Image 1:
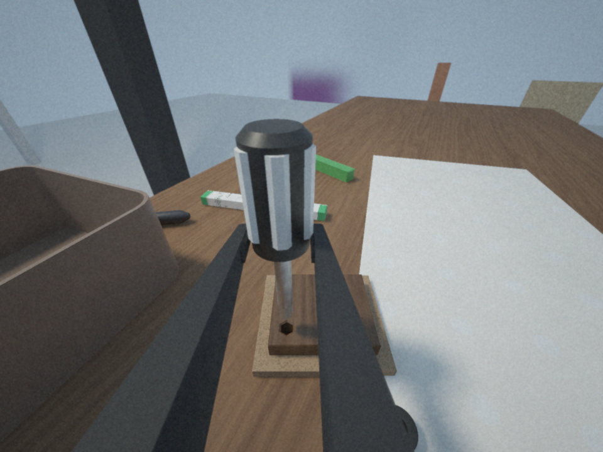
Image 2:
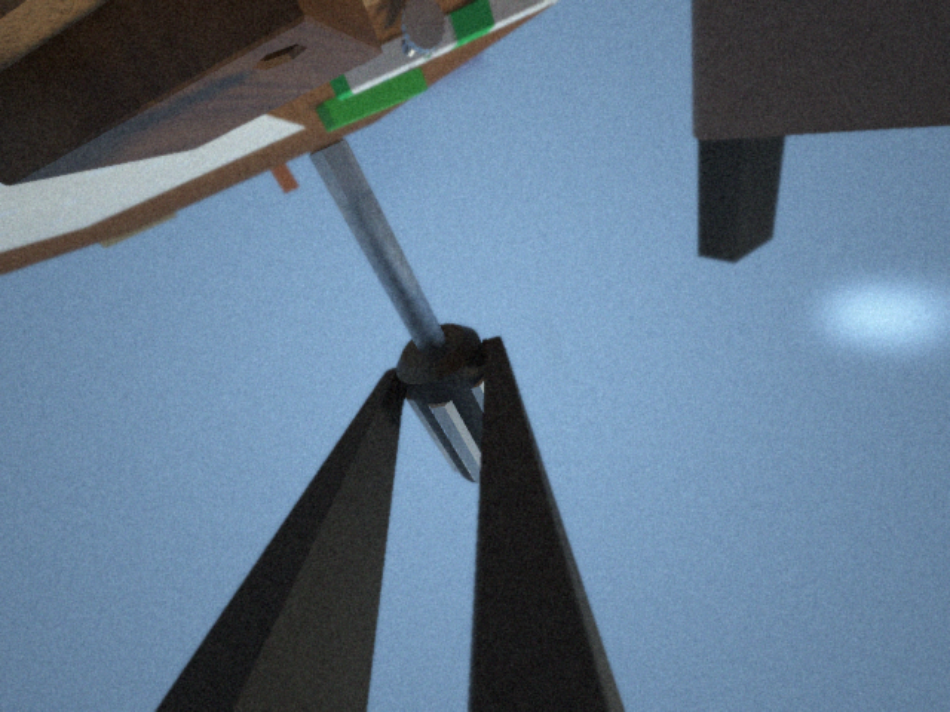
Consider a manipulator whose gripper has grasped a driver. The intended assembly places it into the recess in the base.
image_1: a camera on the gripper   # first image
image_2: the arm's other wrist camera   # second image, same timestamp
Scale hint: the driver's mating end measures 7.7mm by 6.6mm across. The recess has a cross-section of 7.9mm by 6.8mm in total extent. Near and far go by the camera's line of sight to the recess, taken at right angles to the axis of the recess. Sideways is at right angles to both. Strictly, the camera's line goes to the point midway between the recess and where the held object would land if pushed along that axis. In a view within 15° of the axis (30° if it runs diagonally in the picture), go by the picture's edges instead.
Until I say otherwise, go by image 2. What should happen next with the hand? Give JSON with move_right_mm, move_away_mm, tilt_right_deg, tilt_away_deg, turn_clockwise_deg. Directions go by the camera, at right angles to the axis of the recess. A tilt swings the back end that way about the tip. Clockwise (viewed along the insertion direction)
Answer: {"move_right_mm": 0.0, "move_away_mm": 0.0, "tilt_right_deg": 0, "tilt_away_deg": 0, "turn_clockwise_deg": 0}
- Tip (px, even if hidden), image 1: (285, 313)
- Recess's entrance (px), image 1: (286, 327)
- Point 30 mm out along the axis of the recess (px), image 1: (284, 293)
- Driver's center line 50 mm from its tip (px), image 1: (281, 241)
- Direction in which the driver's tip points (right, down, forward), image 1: [0.00, 0.81, 0.59]
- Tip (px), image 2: (326, 145)
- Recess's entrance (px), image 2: (280, 57)
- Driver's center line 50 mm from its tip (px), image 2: (437, 353)
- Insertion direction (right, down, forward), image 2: [-0.35, -0.76, -0.55]
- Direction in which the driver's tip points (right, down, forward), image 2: [-0.35, -0.76, -0.55]
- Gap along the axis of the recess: 13.1 mm
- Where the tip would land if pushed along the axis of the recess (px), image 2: (280, 57)
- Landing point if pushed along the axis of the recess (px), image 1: (286, 327)
